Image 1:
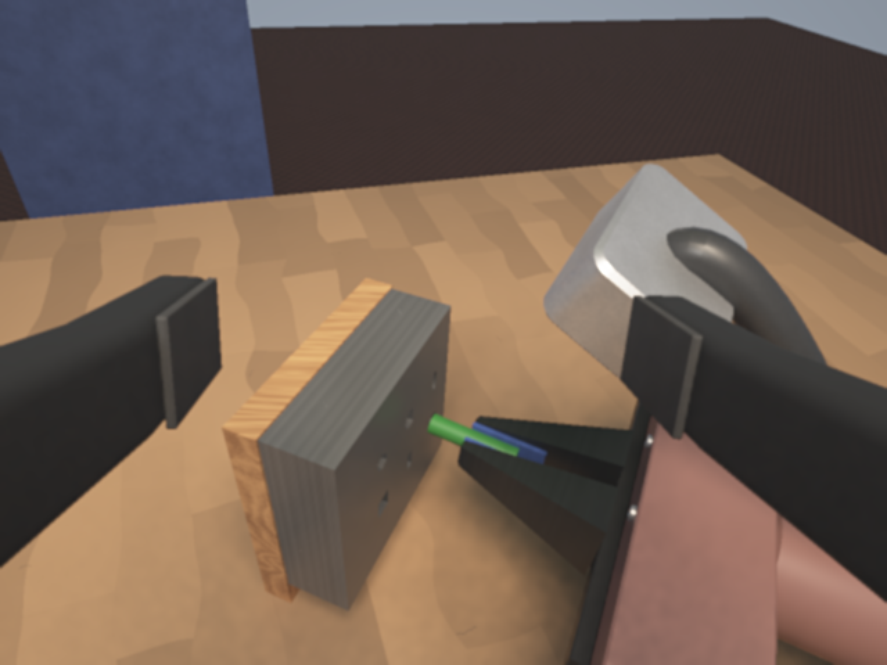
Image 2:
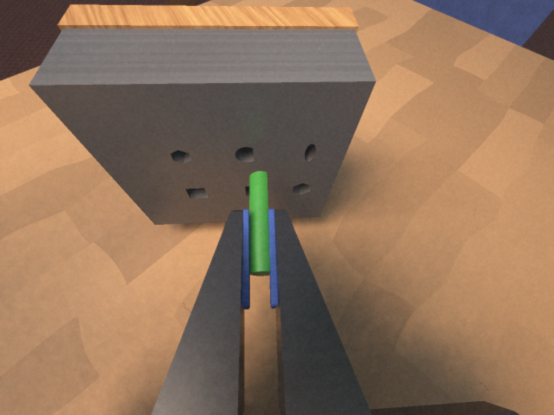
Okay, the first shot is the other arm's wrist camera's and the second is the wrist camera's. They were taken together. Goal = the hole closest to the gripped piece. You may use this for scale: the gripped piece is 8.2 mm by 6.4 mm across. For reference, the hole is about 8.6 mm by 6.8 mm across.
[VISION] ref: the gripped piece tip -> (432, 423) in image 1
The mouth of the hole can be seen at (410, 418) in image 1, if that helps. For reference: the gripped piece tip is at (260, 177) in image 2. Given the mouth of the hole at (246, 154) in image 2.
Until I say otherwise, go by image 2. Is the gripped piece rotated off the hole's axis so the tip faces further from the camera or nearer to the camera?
nearer

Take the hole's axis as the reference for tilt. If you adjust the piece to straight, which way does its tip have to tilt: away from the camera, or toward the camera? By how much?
Away from the camera, 4 degrees

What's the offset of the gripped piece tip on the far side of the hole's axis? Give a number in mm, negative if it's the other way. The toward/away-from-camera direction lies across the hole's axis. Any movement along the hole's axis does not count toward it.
4.1

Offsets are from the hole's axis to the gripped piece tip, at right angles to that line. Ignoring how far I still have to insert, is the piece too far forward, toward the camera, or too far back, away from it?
It's too far back.

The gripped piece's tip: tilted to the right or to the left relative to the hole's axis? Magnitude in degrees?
right, 2°
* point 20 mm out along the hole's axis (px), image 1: (458, 434)
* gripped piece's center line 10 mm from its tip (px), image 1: (455, 432)
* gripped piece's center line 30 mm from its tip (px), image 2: (262, 256)
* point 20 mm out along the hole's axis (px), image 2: (247, 201)
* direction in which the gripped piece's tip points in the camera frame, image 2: [-0.04, -0.90, 0.42]
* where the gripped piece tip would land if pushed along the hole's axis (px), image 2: (259, 161)
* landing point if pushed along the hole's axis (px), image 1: (415, 417)
